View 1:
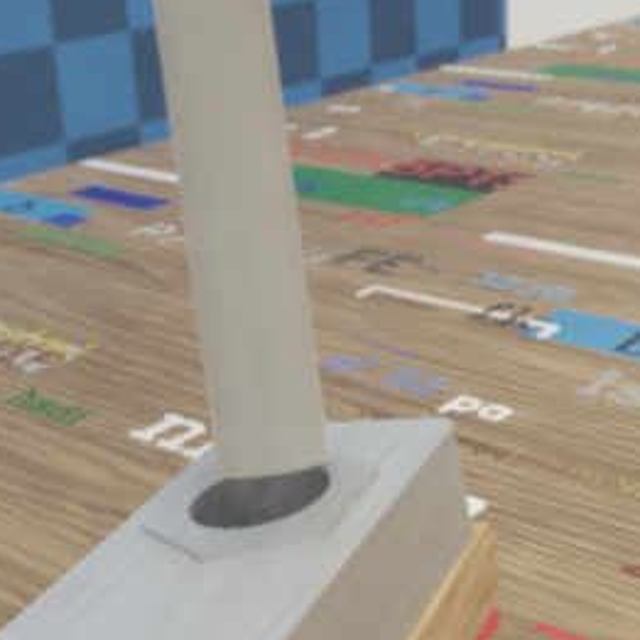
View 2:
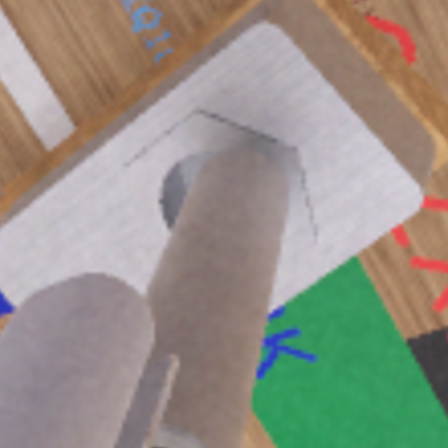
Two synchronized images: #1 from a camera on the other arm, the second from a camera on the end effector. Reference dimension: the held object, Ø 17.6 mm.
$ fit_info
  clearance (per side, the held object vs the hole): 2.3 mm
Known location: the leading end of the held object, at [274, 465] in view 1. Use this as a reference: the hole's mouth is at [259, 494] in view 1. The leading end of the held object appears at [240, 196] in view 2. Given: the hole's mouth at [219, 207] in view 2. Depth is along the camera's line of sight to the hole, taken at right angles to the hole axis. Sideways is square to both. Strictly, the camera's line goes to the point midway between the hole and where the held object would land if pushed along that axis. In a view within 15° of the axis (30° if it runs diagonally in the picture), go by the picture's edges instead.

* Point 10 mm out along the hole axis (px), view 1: [245, 435]
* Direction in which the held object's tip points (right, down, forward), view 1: [0.13, 0.99, 0.05]
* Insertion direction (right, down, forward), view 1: [0.19, 0.94, 0.27]
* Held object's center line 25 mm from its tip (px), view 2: [226, 240]
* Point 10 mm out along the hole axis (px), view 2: [204, 233]
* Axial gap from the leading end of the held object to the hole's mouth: 2.2 mm
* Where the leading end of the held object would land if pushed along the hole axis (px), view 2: [243, 191]
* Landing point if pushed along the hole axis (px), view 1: [277, 478]
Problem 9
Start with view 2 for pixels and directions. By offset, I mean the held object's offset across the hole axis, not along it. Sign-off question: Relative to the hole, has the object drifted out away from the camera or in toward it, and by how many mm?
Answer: In toward the camera, 5.2 mm
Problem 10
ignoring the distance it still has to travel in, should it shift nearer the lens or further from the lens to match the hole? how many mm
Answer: further from the lens, 5.2 mm
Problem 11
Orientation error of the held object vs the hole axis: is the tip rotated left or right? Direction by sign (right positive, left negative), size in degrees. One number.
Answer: -3
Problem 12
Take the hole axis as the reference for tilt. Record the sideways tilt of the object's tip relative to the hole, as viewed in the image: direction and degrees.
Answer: Left, 3°
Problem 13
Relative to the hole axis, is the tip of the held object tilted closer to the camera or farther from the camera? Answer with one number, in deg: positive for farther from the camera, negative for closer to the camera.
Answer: 13
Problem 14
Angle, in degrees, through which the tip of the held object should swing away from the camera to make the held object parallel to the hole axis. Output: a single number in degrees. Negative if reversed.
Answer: -13
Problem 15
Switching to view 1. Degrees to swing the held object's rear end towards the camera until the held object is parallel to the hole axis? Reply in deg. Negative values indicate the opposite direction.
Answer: 13
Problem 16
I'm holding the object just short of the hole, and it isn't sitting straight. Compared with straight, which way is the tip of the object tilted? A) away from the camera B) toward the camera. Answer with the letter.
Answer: B
